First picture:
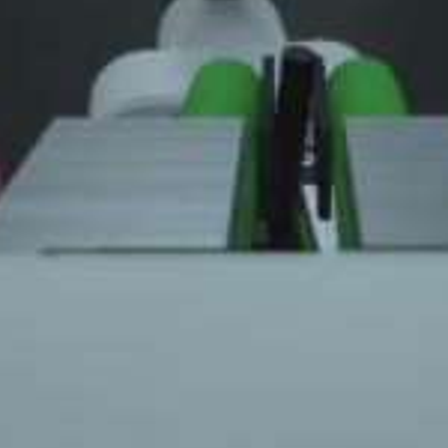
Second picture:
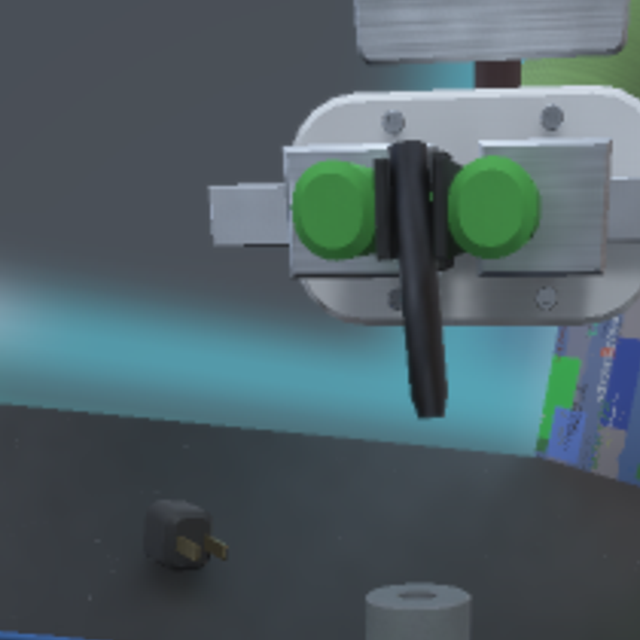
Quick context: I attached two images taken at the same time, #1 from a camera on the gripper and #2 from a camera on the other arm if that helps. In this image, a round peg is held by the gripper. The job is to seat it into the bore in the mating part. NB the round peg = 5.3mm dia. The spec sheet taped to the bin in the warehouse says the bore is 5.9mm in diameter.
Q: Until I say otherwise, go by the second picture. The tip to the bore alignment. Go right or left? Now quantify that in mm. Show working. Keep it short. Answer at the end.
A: Tip at (431, 417), bore at (417, 594)
Gap along the axis ≈ 26.9 mm
Pushed straight in, it lands at (432, 606)
Its miss has a component of 14.6 px right
Scale that way ≈ 6.72 px/mm
Offset = 14.6 / 6.72 = 2.2 mm
Answer: 2.2 mm left
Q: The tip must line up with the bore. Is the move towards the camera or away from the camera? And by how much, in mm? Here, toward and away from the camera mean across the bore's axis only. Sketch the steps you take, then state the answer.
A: The second picture: tip at (431, 417), bore at (417, 594)
The first picture: tip at (278, 241), bore at (295, 398)
Let g be the gap along the axis, d the offset away from the second picture's camera, and s the offset to the right in the second picture
s ≈ 2.2 mm
In the second picture it looks 24.5 mm out along the axis: 0.97 g + 0.23 d = 24.5
In the first picture it looks 23.5 mm out along the axis: 0.68 g - 0.73 d - 0.12 s = 23.5
Solving: g = 27.0 mm, d = -7.4 mm
Answer: 7.4 mm away
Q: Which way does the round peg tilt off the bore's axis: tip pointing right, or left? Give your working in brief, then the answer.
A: Tip at (431, 417)
30 mm back along its center line: (411, 189)
If it were straight, that would be at (430, 187)
The difference has a component of 19.1 px left
At about 7.55 px/mm, that's 19.1 / 7.55 = 2.5 mm
Its tail end leans asin(2.5 / 30) = 5° that way, so its tip points right
Answer: right
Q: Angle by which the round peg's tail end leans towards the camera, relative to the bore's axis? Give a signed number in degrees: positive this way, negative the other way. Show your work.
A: If it were straight, the round peg would be seen about 88° from end-on
It's seen about 89° from end-on
Its tail end leans 89 - 88 = 1° away from the camera, so its tip points towards the camera
Answer: -1
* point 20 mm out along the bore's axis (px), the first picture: (297, 305)
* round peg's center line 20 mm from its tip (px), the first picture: (289, 139)
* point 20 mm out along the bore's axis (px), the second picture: (416, 463)
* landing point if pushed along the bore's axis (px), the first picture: (277, 364)
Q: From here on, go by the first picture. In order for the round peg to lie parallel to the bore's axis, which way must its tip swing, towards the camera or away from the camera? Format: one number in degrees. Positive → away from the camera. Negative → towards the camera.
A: 0
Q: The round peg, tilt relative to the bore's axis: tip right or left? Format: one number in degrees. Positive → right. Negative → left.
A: -5
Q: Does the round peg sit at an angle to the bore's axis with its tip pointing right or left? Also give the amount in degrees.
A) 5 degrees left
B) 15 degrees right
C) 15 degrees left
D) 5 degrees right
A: A
